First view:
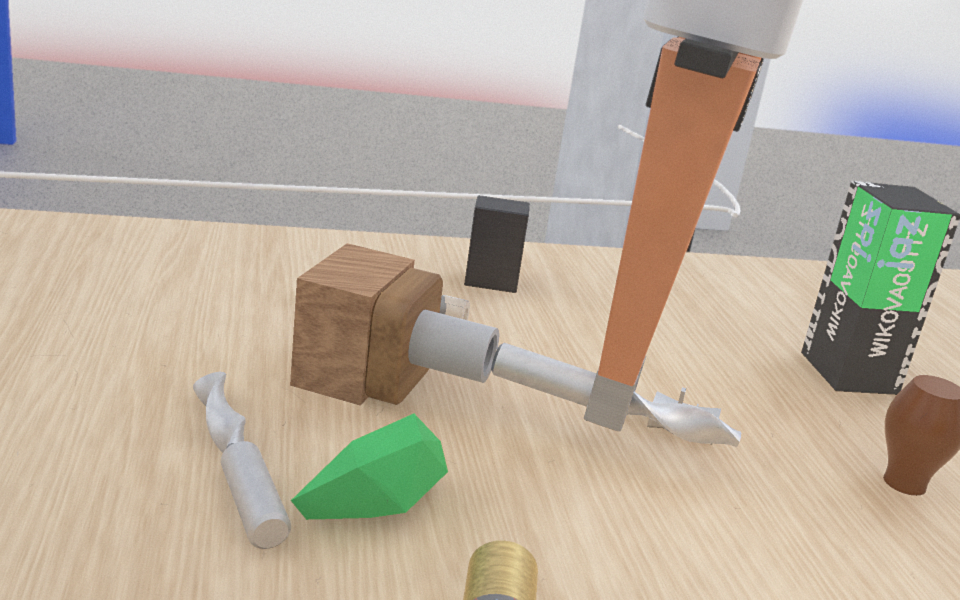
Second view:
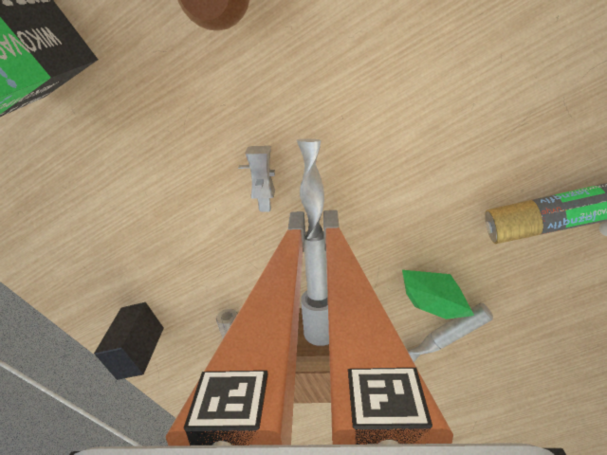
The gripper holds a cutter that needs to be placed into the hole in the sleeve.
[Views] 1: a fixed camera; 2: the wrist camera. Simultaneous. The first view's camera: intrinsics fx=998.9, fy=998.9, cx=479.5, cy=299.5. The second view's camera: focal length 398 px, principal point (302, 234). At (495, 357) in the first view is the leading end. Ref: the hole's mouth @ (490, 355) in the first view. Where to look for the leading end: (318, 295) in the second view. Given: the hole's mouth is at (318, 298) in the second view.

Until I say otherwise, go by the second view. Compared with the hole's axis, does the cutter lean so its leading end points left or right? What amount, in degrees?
0.3 degrees right
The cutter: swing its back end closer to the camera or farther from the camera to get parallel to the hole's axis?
closer
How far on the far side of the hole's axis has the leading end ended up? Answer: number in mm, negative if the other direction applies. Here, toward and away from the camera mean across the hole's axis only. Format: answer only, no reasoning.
0.3
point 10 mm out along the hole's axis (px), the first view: (517, 362)
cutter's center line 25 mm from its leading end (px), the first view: (564, 380)
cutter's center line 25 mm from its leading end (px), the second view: (316, 256)
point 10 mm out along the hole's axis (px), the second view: (318, 284)
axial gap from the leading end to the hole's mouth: 2.1 mm
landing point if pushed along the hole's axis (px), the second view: (318, 298)
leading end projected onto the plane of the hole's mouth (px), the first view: (490, 356)
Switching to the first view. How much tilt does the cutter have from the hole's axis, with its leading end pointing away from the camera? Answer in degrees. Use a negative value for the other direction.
-2.4
